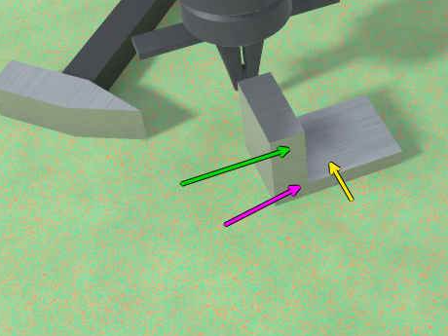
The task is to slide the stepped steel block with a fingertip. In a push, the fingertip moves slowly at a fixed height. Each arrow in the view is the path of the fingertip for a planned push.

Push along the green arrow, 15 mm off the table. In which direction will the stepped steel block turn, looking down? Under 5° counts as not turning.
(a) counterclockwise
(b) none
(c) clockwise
b

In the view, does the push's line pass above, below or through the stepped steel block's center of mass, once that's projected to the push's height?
Through it

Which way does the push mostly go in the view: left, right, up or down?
right

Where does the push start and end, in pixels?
From (182, 184) to (287, 149)
